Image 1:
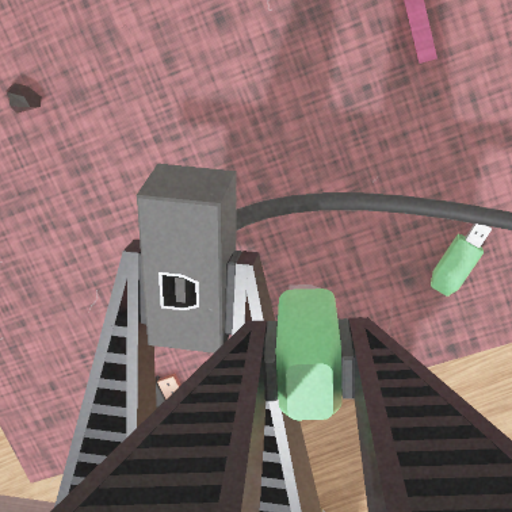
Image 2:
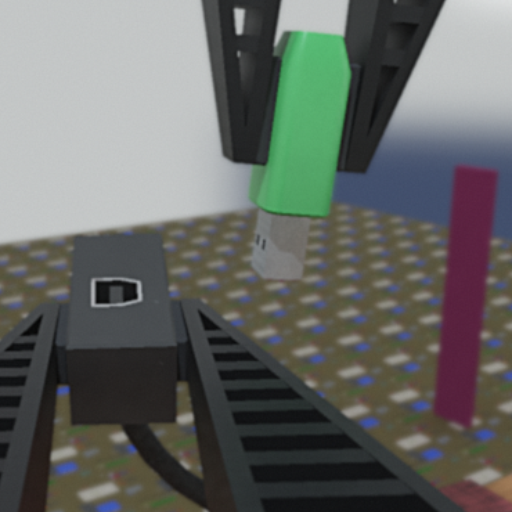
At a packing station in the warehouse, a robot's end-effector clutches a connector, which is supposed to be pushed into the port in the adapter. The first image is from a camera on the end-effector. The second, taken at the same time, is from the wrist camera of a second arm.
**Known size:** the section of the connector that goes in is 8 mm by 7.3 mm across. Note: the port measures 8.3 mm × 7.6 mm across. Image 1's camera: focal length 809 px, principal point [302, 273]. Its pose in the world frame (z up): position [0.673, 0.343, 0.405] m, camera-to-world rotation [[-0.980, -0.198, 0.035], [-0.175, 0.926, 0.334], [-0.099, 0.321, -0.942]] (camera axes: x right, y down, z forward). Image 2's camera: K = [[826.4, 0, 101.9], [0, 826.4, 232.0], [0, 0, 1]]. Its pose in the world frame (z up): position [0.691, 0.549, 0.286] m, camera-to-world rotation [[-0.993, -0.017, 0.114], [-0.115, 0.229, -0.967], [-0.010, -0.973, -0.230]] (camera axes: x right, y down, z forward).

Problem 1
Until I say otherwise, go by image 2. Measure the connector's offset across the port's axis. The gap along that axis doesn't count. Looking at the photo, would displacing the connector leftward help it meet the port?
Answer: Yes
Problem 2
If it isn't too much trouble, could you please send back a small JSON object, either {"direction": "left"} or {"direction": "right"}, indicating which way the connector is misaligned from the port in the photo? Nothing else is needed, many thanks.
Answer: {"direction": "right"}
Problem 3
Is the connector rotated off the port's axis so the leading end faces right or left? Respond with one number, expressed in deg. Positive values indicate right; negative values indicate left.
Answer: -6
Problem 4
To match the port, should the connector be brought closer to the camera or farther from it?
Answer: Closer
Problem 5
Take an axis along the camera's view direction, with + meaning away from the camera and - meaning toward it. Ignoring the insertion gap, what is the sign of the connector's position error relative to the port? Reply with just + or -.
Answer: +
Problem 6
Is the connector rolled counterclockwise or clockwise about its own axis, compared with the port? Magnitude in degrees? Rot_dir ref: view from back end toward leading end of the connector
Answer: 5 degrees counterclockwise
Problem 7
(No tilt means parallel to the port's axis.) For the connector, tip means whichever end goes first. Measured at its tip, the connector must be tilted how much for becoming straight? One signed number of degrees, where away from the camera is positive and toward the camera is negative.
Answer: +15°
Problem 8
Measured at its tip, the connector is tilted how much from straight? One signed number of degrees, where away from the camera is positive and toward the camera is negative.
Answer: -15°
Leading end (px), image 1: [307, 301]
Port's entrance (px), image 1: [179, 292]
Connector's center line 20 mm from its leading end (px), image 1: [308, 339]
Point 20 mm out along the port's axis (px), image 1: [152, 347]
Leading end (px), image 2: [276, 274]
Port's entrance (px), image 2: [116, 291]
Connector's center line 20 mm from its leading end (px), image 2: [293, 162]
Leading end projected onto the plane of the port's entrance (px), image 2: [276, 280]
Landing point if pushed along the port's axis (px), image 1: [307, 298]
